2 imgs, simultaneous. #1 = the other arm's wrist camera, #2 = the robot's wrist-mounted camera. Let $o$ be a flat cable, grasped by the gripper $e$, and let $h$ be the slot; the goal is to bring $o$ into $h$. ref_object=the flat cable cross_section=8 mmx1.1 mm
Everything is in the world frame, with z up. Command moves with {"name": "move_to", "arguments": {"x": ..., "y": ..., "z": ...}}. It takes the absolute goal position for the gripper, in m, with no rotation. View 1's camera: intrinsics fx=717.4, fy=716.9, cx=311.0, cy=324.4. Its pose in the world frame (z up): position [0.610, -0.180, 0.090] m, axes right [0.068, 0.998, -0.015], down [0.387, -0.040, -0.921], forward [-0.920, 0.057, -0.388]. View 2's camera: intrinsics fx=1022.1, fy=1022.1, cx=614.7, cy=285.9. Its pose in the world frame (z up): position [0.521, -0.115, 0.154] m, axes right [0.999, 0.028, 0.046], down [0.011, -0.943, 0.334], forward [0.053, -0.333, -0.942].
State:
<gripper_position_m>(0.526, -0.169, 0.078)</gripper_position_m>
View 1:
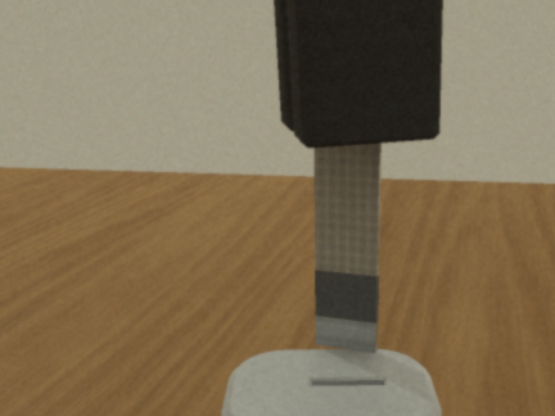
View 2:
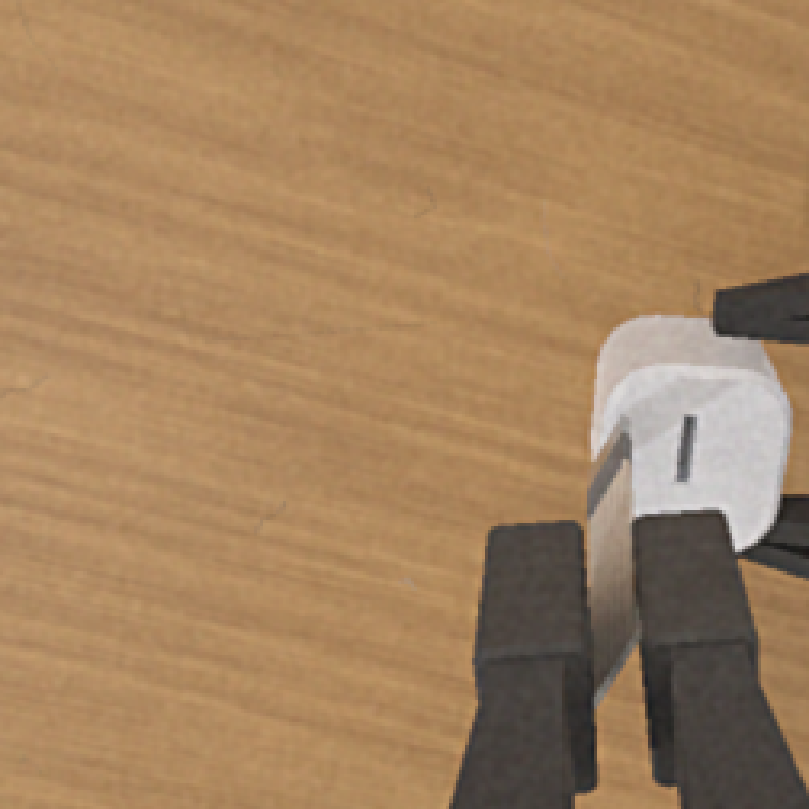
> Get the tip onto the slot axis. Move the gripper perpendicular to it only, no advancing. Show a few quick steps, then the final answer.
Now at (0.526, -0.169, 0.078)
Move by (0.009, -0.001, 0.000)
x: 0.526 + 0.009 = 0.535
y: -0.169 - 0.001 = -0.170
z: 0.078 + 0.000 = 0.078
Answer: {"name": "move_to", "arguments": {"x": 0.535, "y": -0.170, "z": 0.078}}
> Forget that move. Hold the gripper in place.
{"name": "move_to", "arguments": {"x": 0.526, "y": -0.169, "z": 0.078}}
